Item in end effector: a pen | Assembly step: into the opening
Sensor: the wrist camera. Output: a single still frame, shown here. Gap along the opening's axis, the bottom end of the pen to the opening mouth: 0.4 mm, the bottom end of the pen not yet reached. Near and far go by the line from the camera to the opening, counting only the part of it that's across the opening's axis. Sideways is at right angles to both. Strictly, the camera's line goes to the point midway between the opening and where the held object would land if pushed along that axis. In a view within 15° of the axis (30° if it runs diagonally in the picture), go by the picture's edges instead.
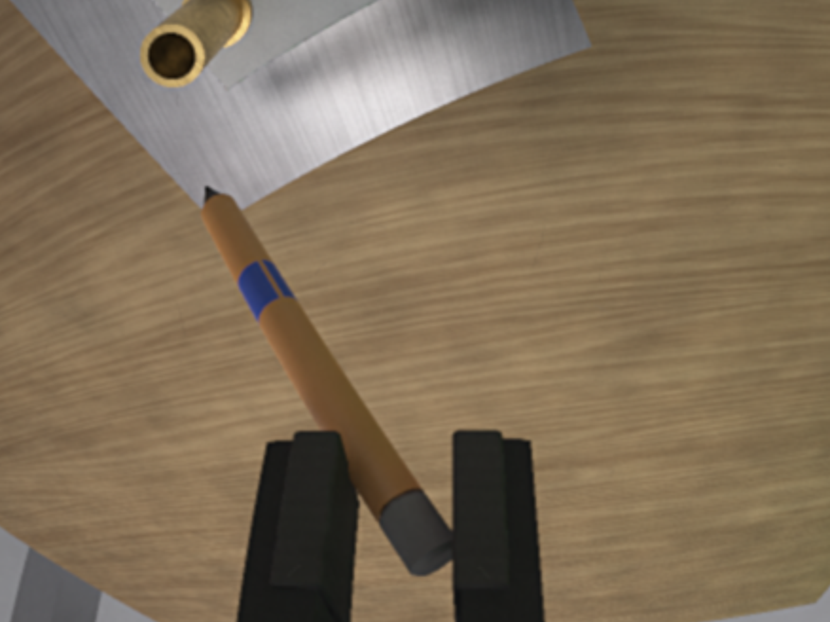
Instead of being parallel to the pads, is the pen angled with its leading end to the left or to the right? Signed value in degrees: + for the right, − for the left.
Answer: -33.1
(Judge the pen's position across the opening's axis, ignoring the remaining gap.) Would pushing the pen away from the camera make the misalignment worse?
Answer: Yes
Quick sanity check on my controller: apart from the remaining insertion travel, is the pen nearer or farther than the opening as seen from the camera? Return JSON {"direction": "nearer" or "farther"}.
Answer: {"direction": "farther"}
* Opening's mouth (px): (171, 56)
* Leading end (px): (206, 187)
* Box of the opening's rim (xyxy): [147, 32, 196, 80]
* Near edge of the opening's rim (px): (185, 36)
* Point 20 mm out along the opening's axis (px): (137, 91)
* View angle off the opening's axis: 30.8 deg
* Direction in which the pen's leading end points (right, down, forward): [-0.57, -0.74, 0.36]
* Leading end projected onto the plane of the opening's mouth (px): (206, 186)
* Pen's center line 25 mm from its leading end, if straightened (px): (176, 244)
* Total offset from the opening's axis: 39.3 mm
